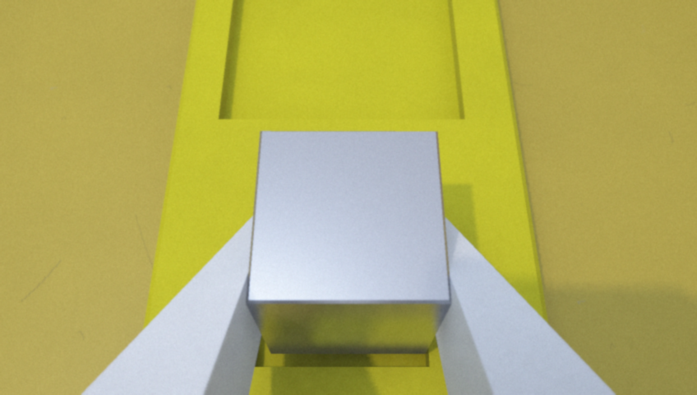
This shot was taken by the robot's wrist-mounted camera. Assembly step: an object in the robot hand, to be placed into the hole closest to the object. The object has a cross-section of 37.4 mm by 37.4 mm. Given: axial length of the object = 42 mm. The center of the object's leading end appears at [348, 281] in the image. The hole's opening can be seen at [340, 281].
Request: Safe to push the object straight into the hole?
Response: Yes. It's lined up and straight, so guide it straight in.

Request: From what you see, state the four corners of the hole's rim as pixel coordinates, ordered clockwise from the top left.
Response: [262, 206], [419, 206], [429, 366], [250, 366]

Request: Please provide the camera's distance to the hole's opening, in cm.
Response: 15.5 cm

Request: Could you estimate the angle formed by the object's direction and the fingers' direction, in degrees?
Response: 49 degrees

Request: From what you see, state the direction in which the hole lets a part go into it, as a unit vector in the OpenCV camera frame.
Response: [0.00, 0.46, 0.89]

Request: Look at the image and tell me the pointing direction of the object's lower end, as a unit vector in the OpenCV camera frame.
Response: [0.00, 0.46, 0.89]

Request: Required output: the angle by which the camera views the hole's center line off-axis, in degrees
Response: 19 degrees

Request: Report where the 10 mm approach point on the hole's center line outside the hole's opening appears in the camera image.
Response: [340, 267]

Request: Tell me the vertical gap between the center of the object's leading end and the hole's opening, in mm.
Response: 2 mm

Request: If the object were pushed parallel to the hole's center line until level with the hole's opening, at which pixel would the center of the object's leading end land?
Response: [348, 283]
